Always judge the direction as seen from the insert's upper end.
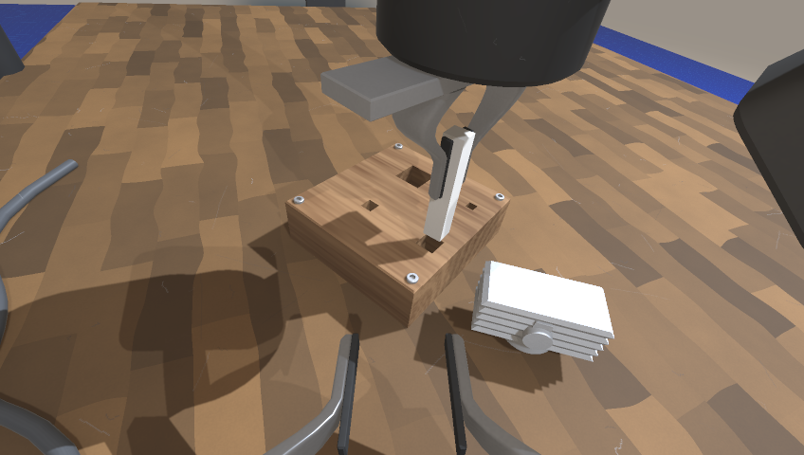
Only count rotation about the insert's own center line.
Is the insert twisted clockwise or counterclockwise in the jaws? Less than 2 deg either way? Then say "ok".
counterclockwise
